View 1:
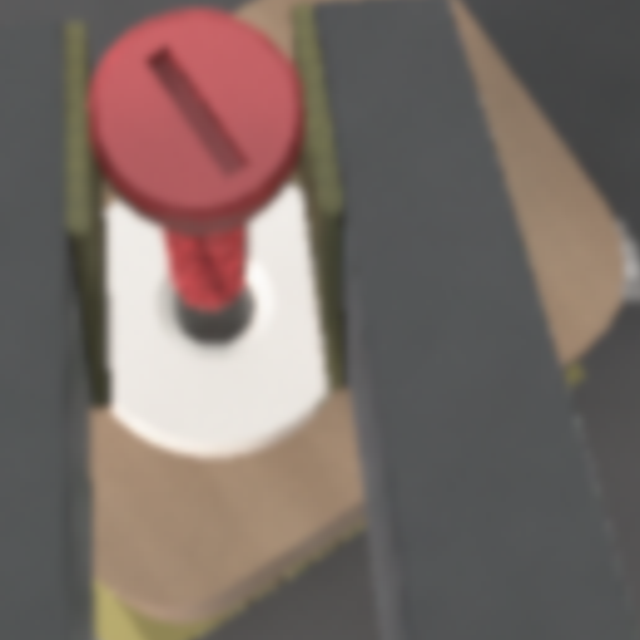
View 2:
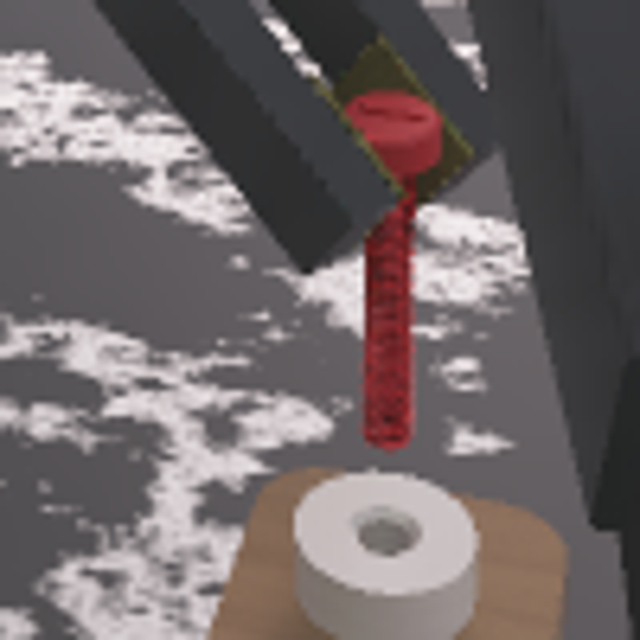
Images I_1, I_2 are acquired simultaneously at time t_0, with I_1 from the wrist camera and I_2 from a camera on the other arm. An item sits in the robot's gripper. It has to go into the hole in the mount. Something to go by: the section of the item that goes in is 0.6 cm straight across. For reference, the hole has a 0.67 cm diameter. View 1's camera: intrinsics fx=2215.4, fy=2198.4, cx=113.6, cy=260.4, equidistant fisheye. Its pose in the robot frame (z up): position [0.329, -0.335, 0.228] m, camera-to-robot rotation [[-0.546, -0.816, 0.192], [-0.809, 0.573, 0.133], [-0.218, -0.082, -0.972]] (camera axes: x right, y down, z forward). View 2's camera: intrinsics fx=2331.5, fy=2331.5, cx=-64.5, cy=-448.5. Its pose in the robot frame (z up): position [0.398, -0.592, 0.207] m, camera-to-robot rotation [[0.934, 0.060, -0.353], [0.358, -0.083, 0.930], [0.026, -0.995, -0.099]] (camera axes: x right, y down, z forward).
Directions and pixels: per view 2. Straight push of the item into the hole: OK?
Yes. It's lined up and straight, so slide it straight in.
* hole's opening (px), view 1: (214, 302)
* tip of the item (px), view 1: (209, 268)
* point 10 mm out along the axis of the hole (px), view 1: (212, 279)
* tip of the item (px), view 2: (387, 435)
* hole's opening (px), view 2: (384, 530)
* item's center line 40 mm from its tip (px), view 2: (390, 141)
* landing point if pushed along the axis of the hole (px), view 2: (386, 530)
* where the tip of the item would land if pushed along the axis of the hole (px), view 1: (212, 301)
